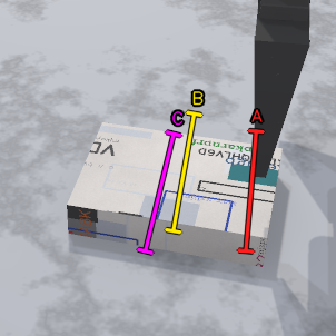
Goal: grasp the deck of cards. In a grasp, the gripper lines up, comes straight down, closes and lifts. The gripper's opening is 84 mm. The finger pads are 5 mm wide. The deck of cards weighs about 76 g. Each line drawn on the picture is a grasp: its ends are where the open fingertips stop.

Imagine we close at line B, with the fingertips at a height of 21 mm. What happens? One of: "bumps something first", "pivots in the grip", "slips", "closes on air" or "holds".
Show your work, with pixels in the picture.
Open fingertips: (173, 231) and (194, 113)
Way in: clear.
Between the pads: nothing. They close 3 mm short of it.
Answer: closes on air
